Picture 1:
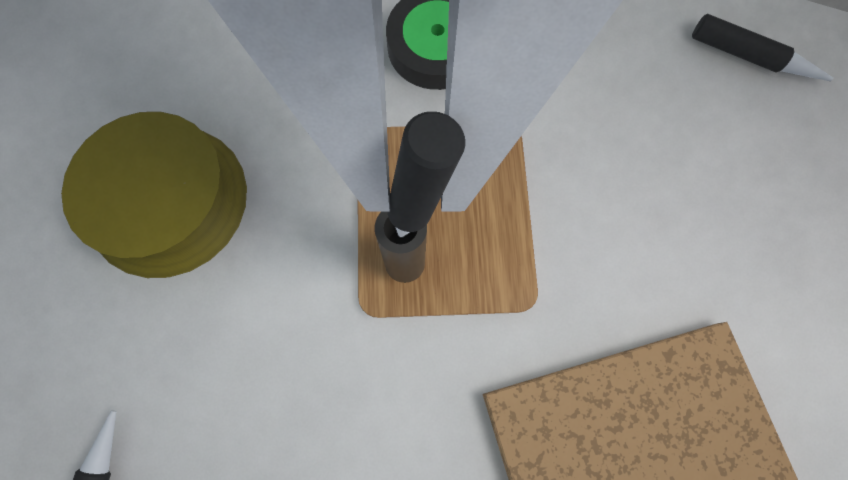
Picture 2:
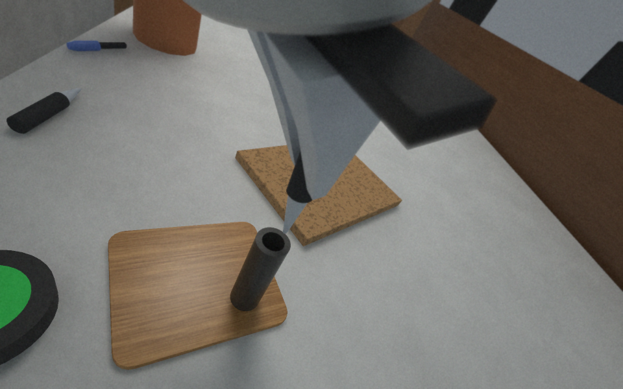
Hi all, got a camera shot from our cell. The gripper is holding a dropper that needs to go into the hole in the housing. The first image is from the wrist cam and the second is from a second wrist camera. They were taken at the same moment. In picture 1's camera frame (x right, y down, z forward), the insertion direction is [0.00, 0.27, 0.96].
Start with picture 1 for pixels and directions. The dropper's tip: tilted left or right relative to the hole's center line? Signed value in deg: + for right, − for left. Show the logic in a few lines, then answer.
Tip at (401, 234)
50 mm back along its center line: (422, 174)
If it were straight, that would be at (394, 175)
The difference has a component of 27.9 px right
At about 4.31 px/mm, that's 27.9 / 4.31 = 6.5 mm
Its top leans asin(6.5 / 50) = 7° that way, so its tip points left
Final answer: -7
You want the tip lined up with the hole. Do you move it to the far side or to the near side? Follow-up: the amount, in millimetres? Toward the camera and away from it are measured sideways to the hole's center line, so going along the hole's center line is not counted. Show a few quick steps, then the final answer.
Picture 1: tip at (401, 234), hole at (400, 227)
Picture 2: tip at (284, 232), hole at (273, 241)
Let g be the gap along the axis, d the offset away from picture 1's camera, and s the offset to the right in picture 1
s ≈ -0.1 mm
In picture 1 it looks -2.0 mm out along the axis: 0.29 g + 0.96 d = -2.0
In picture 2 it looks 6.4 mm out along the axis: 0.67 g - 0.54 d + 0.51 s = 6.4
Solving: g = 6.4 mm, d = -4.0 mm
Final answer: 4.0 mm to the far side
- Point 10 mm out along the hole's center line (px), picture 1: (399, 218)
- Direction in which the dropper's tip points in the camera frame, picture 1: [-0.12, 0.27, 0.95]
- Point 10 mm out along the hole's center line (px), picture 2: (280, 228)
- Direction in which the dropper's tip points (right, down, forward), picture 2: [-0.32, 0.78, 0.54]
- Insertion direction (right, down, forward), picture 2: [-0.38, 0.69, 0.61]
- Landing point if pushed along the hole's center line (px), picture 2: (280, 240)
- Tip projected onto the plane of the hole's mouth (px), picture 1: (401, 239)
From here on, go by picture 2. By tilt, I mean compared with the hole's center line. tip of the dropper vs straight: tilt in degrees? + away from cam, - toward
-5°
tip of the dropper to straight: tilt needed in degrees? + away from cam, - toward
+5°
